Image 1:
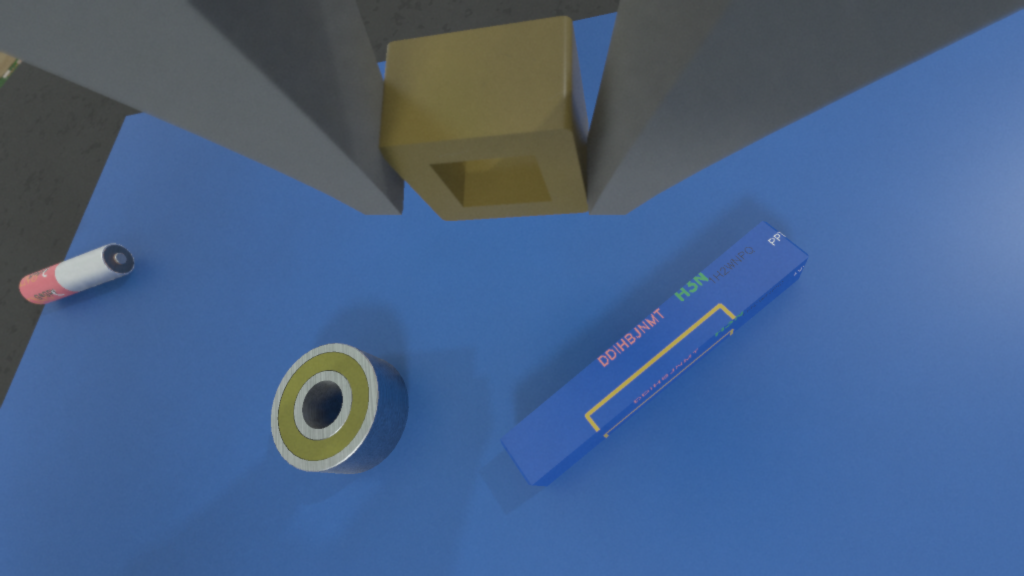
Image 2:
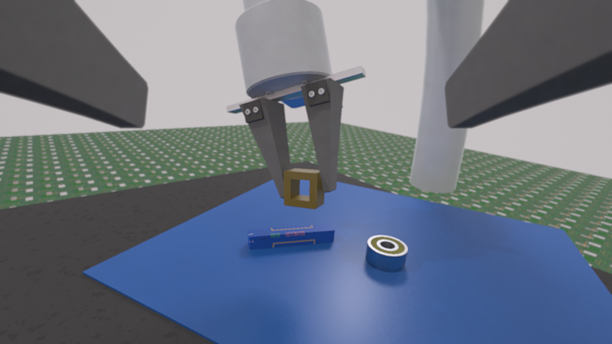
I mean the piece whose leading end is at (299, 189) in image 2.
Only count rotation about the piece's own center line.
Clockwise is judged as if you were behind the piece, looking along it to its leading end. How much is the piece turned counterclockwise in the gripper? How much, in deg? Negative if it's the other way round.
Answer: +13
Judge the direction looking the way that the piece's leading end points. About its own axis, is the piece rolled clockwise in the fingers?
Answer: no
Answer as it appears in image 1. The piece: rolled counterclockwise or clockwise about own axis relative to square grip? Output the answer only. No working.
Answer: counterclockwise
